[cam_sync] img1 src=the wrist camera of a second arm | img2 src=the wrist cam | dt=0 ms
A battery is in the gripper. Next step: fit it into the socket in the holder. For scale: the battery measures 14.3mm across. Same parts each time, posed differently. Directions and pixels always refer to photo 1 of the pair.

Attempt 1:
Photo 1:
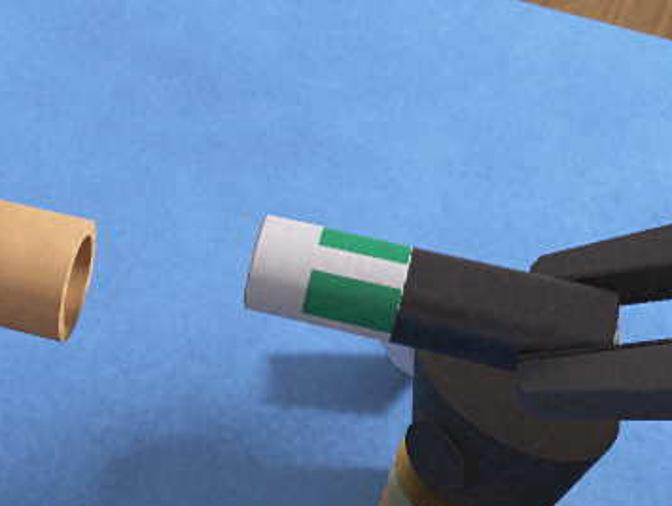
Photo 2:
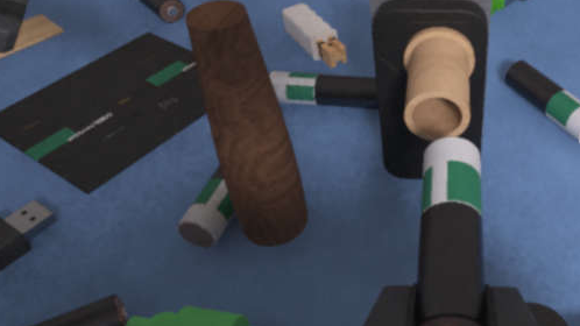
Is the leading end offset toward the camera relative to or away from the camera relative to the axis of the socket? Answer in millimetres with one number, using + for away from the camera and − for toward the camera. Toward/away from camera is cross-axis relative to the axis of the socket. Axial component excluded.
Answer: -3

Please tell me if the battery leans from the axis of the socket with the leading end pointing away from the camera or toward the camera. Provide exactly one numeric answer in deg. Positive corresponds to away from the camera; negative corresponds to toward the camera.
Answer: 0
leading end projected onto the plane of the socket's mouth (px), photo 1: (88, 223)
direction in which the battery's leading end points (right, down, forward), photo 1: [-0.94, -0.24, 0.23]
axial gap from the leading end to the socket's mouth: 26 mm

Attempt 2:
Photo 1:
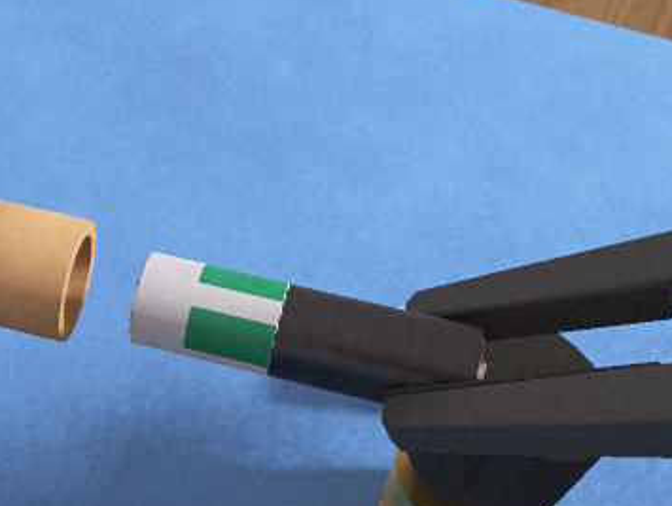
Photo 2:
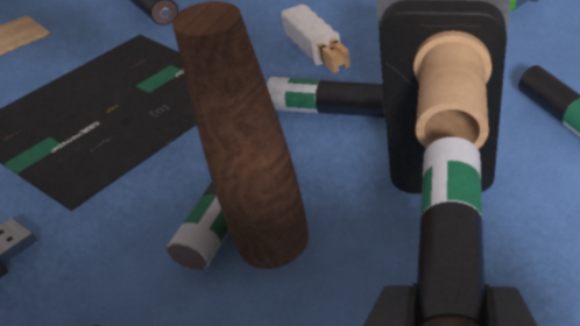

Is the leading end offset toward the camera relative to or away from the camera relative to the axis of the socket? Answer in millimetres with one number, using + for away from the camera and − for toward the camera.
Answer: 0

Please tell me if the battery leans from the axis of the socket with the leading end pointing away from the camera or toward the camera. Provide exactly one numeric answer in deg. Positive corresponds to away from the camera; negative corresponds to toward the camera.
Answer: 0
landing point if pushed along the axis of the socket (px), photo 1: (77, 281)
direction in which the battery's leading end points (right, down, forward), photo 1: [-0.94, -0.24, 0.23]
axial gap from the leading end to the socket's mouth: 10 mm

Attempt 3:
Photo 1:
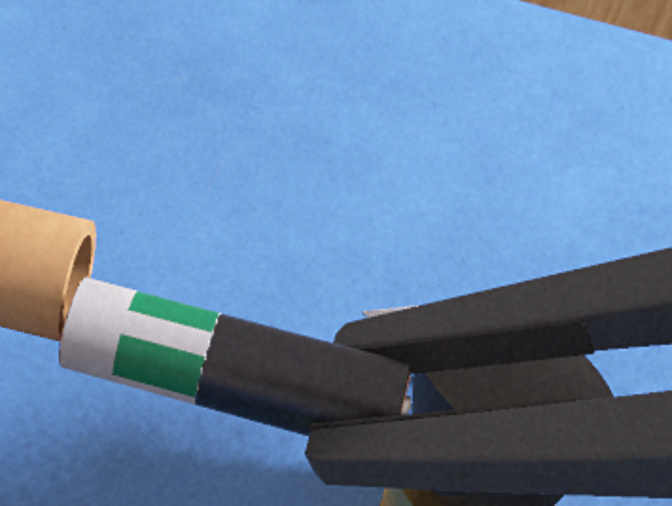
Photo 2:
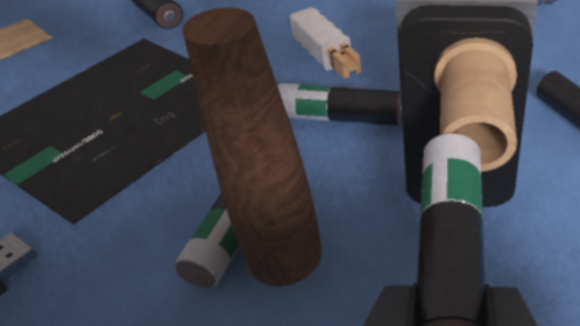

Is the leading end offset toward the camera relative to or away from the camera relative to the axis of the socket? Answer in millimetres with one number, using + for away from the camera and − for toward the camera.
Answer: -3

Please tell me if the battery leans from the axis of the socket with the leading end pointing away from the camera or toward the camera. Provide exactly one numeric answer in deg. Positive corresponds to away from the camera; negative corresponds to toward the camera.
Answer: -2
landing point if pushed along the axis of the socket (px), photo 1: (64, 320)
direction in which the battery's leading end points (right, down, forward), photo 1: [-0.94, -0.26, 0.21]
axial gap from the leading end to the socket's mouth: 1 mm

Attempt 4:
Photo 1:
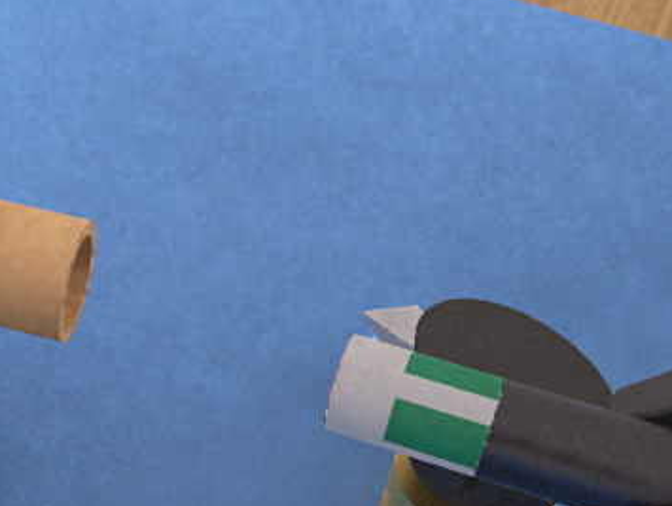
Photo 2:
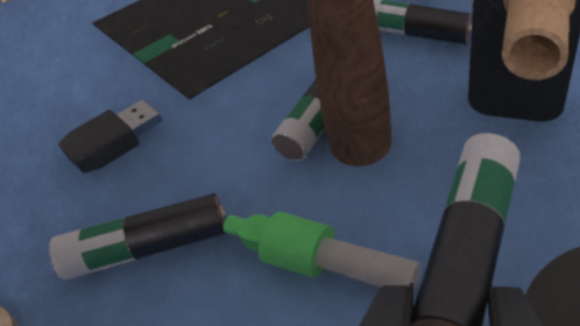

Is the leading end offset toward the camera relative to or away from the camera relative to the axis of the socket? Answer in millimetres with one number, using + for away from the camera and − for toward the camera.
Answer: -7

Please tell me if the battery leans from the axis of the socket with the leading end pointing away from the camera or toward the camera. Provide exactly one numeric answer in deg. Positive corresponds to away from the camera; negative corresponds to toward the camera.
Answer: 4
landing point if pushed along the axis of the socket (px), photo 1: (61, 313)
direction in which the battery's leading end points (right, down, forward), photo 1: [-0.91, -0.29, 0.31]
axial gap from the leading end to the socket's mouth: 42 mm

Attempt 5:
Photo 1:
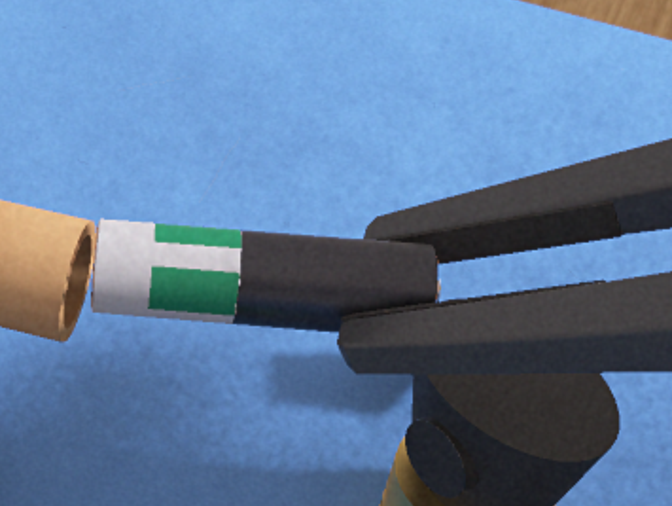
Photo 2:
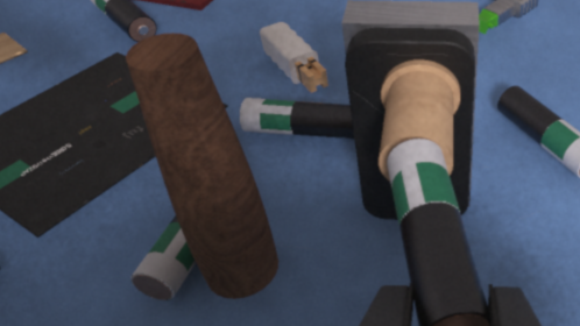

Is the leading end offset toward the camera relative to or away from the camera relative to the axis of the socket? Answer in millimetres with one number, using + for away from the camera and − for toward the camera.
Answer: -3

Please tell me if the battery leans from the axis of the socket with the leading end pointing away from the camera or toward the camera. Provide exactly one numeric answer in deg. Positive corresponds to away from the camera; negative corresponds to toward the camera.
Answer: -9
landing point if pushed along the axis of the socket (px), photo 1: (78, 262)
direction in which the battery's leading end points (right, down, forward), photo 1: [-0.99, -0.08, 0.09]
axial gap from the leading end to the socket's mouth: 2 mm

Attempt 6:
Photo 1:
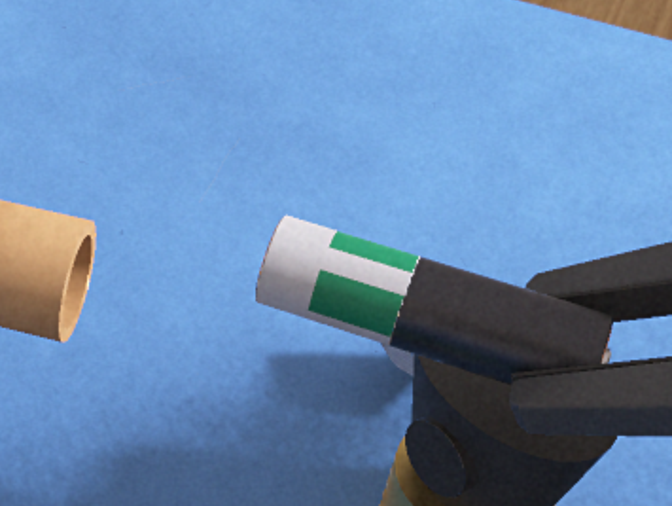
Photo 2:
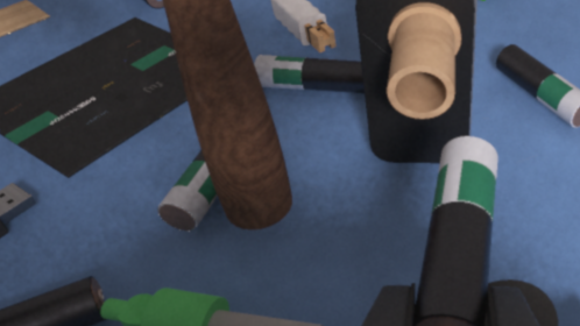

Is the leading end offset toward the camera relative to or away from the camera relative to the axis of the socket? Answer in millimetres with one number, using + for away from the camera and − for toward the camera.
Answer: 9

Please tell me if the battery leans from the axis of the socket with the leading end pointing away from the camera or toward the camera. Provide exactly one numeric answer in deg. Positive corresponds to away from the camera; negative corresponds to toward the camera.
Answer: 4
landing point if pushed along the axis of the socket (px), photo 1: (103, 220)
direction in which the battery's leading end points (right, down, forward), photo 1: [-0.90, -0.32, 0.29]
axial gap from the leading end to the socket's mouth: 27 mm
